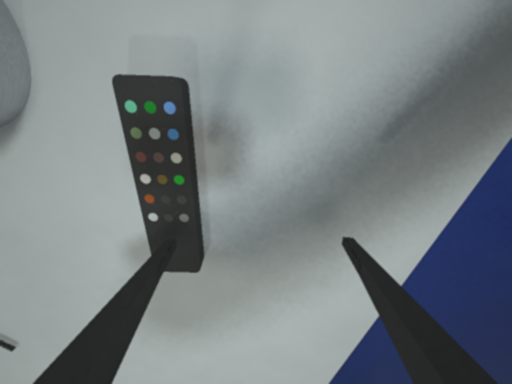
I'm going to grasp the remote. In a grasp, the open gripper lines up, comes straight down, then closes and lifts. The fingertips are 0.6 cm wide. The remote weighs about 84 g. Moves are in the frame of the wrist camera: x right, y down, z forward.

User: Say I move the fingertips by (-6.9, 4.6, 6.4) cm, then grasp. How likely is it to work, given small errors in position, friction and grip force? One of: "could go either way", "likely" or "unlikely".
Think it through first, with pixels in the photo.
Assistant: Open fingertips: (129, 275) and (242, 273)
Their height above the table: 0.8 cm
Way in: clear.
Between the pads: nothing. They close 0.8 cm to the side of it.
Answer: unlikely
